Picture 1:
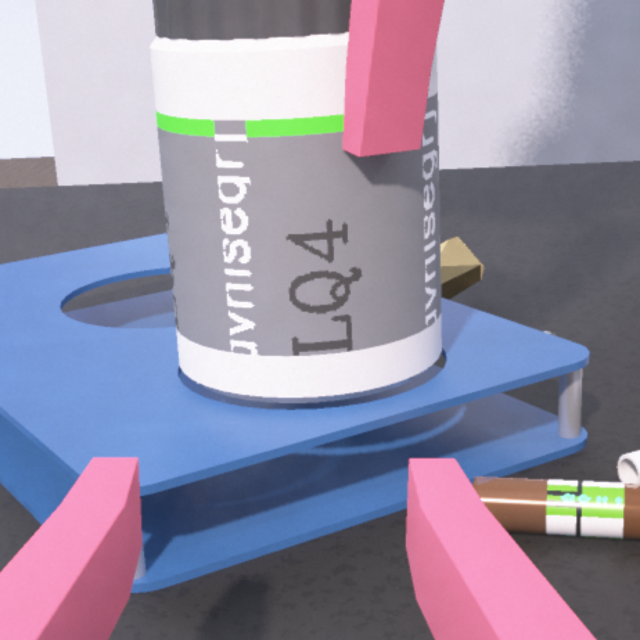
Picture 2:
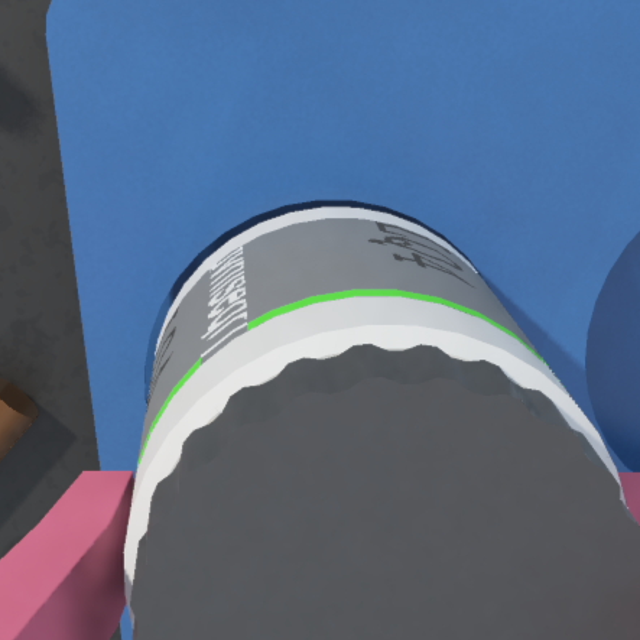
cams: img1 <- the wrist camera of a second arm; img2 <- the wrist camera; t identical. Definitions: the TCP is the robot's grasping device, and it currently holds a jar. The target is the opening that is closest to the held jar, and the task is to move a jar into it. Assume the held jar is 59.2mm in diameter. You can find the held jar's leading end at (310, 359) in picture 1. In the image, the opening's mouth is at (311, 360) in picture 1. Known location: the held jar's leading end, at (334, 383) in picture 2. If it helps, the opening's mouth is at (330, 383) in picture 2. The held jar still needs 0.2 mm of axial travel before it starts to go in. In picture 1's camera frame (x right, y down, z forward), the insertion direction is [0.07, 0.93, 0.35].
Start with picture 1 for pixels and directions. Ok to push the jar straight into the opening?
Yes. It's lined up and straight, so slide it straight in.
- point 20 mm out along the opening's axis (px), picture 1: (306, 275)
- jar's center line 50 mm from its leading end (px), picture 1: (298, 137)
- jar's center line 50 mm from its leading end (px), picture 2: (363, 501)
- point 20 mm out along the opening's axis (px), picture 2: (340, 423)
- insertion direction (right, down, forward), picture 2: [-0.10, -0.32, 0.94]
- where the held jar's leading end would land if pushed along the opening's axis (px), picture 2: (334, 382)
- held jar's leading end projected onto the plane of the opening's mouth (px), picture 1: (310, 360)

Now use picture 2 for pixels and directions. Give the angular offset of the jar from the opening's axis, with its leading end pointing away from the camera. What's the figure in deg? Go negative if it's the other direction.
0

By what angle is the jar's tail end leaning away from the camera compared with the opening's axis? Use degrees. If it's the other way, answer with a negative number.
0
